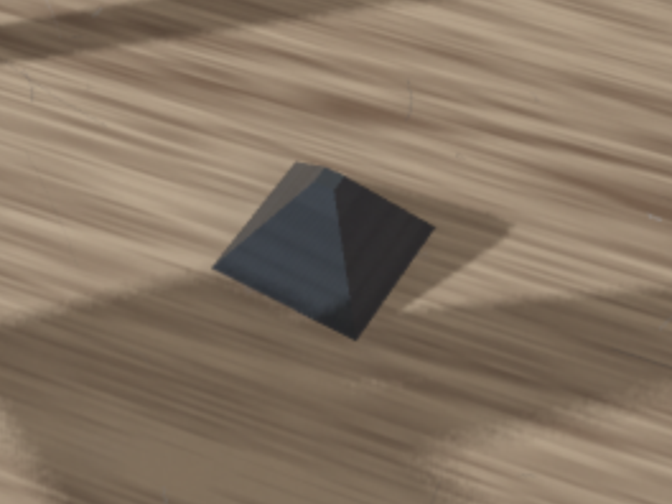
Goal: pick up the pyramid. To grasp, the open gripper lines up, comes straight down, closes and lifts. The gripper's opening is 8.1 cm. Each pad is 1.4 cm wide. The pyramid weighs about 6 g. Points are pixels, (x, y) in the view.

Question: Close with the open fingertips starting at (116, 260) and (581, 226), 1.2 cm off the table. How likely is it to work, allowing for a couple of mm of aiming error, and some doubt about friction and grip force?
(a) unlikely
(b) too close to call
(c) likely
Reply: a
